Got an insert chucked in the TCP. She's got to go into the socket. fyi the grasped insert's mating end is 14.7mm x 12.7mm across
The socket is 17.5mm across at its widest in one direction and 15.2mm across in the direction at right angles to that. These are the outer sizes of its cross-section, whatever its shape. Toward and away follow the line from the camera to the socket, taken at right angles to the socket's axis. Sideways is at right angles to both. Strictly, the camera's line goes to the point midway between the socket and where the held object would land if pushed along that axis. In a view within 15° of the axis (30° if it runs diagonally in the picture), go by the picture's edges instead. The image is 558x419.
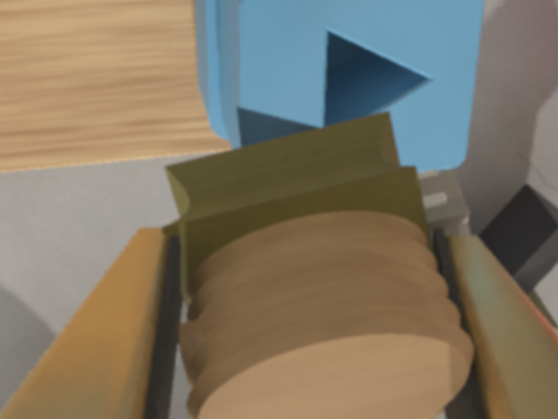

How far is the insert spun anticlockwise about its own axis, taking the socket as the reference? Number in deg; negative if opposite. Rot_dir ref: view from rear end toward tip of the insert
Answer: 12.6
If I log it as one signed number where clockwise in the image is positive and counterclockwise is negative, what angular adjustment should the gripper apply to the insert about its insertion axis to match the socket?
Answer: 12.6°
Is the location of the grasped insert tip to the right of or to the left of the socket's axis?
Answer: Left
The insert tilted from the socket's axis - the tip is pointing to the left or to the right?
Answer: Right
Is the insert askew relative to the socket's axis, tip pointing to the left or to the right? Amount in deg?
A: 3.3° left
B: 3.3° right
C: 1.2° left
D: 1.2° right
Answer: B
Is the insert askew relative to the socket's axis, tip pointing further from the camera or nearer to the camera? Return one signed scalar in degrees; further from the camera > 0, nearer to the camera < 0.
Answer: 10.2
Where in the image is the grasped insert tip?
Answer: (281, 148)
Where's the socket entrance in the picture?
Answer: (361, 85)
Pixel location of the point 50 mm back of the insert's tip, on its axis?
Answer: (328, 374)
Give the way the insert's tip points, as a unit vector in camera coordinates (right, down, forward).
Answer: [-0.06, -0.41, 0.91]
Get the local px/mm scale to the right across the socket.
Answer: 7.2
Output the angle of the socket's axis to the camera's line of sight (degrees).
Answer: 31.9°
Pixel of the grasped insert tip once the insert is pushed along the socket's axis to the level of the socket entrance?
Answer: (264, 107)
